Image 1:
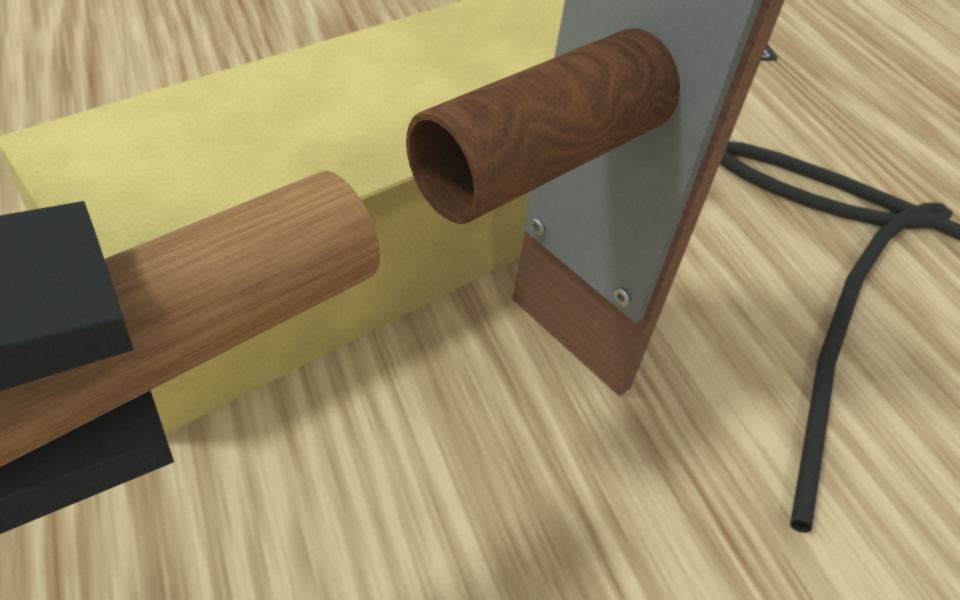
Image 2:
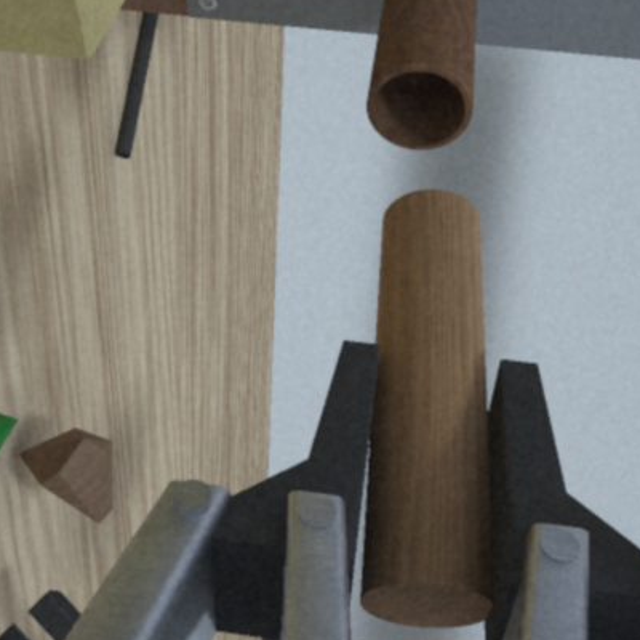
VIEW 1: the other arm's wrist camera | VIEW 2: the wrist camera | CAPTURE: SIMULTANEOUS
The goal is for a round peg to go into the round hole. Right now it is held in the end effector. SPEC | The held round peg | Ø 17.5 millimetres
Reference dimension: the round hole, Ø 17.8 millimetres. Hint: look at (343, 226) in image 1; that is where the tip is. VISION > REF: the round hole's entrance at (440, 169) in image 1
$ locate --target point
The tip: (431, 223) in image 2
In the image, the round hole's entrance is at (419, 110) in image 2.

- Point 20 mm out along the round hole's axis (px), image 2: (412, 179)
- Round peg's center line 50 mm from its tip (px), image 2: (428, 480)
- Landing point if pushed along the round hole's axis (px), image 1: (465, 169)

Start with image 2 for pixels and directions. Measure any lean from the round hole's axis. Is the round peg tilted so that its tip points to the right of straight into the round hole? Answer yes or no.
no

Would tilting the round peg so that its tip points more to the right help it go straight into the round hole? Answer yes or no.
yes
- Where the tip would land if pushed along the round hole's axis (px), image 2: (437, 138)
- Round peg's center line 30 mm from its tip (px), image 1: (156, 311)
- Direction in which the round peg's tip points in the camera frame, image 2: [0.08, -0.78, 0.62]
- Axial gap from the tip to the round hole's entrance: 24.1 mm

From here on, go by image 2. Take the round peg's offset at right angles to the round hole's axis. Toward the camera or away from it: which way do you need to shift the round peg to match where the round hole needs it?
Toward
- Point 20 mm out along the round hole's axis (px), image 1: (343, 213)

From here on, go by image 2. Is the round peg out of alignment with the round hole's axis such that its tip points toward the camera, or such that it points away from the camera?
Toward

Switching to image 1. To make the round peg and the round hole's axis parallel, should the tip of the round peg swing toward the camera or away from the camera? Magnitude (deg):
Toward, 4 degrees

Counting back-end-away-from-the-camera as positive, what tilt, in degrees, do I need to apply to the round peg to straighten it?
4 degrees

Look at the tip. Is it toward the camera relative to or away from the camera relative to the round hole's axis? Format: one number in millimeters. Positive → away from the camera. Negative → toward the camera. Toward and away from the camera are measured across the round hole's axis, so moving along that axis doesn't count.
-7.5
